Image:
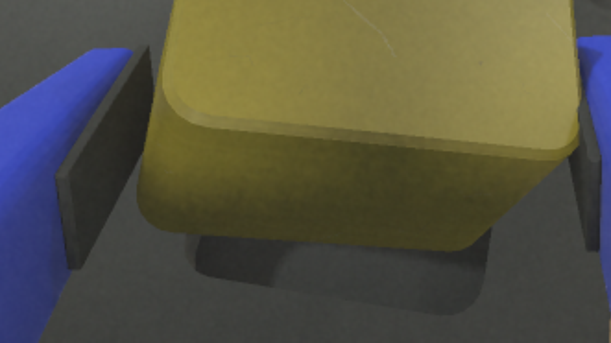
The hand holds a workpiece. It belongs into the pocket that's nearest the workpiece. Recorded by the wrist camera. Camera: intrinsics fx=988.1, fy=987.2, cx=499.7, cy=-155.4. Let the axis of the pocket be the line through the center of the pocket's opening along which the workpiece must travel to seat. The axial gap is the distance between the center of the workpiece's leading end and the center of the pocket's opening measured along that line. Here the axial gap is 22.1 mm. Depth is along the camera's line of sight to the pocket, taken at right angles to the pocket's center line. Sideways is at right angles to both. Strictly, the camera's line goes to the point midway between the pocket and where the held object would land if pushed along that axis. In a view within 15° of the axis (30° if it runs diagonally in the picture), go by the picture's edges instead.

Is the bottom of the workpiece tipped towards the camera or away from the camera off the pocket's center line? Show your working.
Bottom at (322, 145)
20 mm back along its center line: (368, 65)
If it were straight, that would be at (296, 59)
The difference has a component of 23.1 px towards the camera
At about 9.7 px/mm, that's 23.1 / 9.7 = 2.4 mm
Its top leans asin(2.4 / 20) = 7° that way, so its bottom points away from the camera
Answer: away

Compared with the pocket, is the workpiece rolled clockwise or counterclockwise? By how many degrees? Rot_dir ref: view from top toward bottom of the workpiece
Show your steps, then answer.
Across its bottom, its midline runs from (154, 128) to (474, 159)
Matched to the pocket, that would run from (163, 98) to (472, 188)
So it's rolled about 11° counterclockwise
Answer: counterclockwise, 11 degrees

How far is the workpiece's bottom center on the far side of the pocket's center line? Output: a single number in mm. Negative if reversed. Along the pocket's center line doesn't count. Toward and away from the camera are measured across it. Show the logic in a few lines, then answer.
Bottom at (322, 145), pocket at (346, 205)
Gap along the axis ≈ 22.1 mm
Pushed straight in, it lands at (343, 214)
Its miss has a component of 7.9 px towards the camera
Scale that way ≈ 7.83 px/mm
Offset = 7.9 / 7.83 = 1.0 mm
Answer: -1.0

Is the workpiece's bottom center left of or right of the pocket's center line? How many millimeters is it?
left, 0.6 mm

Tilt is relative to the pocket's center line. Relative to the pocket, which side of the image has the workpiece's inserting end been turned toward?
Left

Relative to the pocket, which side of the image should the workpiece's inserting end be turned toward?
Right
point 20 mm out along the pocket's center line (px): (327, 142)
